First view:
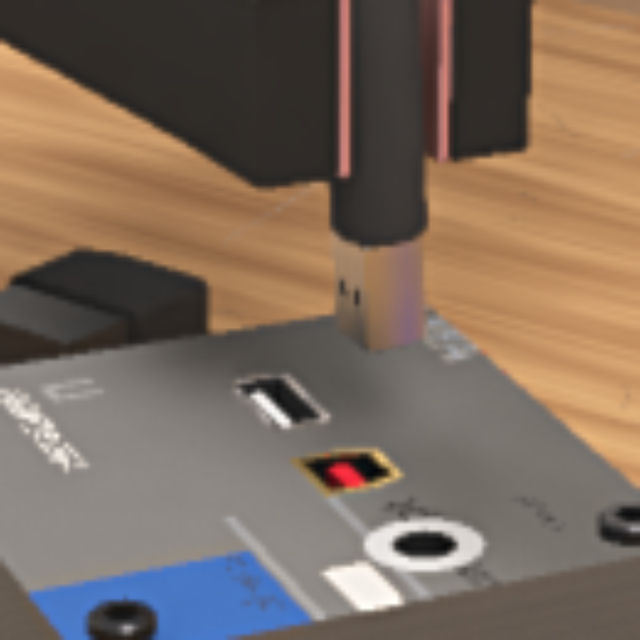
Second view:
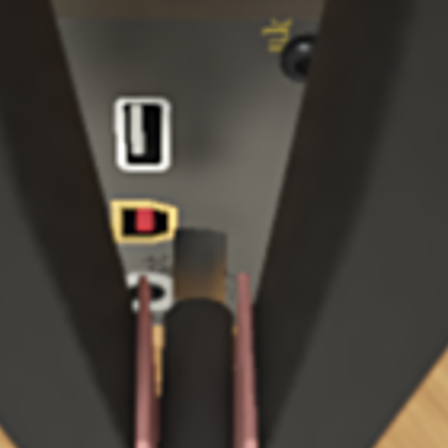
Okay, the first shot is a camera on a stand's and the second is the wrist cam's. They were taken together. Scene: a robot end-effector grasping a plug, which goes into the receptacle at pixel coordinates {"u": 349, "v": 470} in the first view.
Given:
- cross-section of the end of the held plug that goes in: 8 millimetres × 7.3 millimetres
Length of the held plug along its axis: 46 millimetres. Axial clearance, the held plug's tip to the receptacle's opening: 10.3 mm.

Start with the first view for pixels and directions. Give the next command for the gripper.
Twist the plug 2.1° clockwise, as seen from its rear end. Move the plug 3.8 mm to the left and 11.7 mm nearer to the camera. Then push it straight in.
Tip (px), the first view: (383, 336)
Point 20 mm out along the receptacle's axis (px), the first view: (347, 293)
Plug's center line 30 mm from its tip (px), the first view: (372, 67)
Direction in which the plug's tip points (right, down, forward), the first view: [-0.01, 0.92, 0.38]
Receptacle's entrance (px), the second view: (145, 222)
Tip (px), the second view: (200, 244)
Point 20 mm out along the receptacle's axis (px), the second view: (143, 338)
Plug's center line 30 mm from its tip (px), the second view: (196, 437)
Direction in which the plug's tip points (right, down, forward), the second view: [0.02, -0.90, 0.44]
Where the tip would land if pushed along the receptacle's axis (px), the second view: (199, 184)
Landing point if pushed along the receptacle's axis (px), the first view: (384, 424)
